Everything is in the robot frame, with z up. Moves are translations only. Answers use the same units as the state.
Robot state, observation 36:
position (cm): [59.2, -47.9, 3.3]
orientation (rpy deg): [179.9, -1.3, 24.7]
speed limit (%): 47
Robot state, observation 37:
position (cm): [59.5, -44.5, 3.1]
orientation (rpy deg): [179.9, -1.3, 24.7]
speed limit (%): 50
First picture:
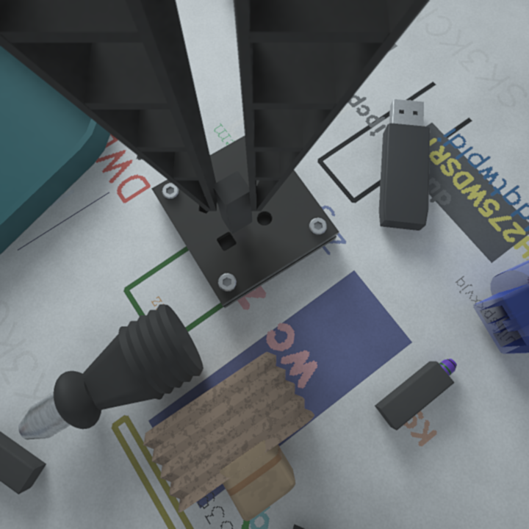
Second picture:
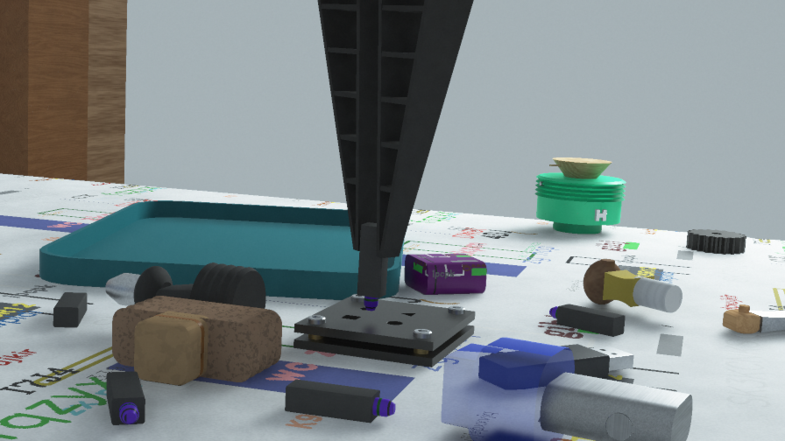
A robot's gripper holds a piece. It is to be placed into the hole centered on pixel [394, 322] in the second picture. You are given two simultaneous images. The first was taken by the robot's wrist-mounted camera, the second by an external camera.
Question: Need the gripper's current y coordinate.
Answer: -44.5

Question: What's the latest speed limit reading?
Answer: 50%

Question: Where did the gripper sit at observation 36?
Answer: [59.2, -47.9, 3.3]
